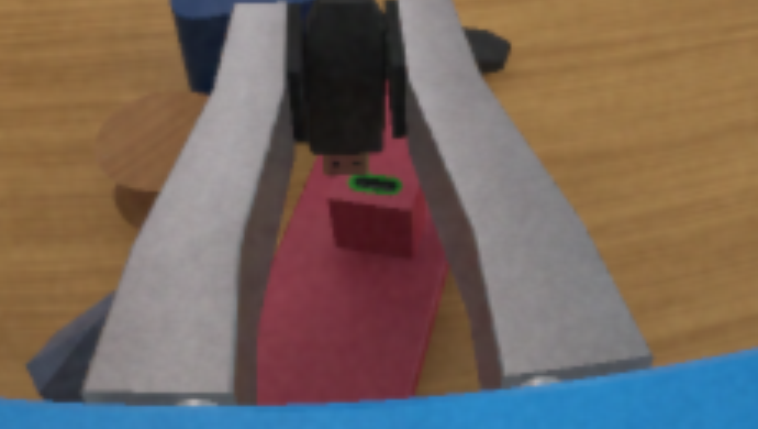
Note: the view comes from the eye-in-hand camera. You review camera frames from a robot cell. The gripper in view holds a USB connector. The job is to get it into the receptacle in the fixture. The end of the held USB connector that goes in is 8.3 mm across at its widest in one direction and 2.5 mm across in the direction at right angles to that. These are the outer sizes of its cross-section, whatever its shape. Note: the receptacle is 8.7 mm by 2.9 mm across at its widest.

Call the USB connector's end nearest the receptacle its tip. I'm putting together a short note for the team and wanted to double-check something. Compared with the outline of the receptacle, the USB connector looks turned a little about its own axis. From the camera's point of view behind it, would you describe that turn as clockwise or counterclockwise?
Counterclockwise
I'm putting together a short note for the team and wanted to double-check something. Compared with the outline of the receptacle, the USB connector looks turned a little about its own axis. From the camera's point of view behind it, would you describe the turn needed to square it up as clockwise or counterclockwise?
Clockwise
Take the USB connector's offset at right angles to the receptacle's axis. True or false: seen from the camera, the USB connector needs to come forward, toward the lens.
False
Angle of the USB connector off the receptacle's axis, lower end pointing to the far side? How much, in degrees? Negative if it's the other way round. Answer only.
1
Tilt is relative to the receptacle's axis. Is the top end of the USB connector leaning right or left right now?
Right
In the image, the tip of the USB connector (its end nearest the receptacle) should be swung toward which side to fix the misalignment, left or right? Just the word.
right
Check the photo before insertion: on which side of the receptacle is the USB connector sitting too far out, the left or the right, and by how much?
The left, 5.0 mm
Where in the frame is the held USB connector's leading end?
(346, 171)
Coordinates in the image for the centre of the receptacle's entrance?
(375, 184)
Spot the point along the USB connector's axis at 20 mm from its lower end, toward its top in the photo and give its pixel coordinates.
(345, 90)
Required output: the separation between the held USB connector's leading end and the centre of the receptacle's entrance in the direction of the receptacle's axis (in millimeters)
12.9
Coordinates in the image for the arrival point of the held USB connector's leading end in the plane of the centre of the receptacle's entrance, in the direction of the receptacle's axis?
(352, 217)
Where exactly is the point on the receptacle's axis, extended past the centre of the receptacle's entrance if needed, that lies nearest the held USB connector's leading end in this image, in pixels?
(370, 137)
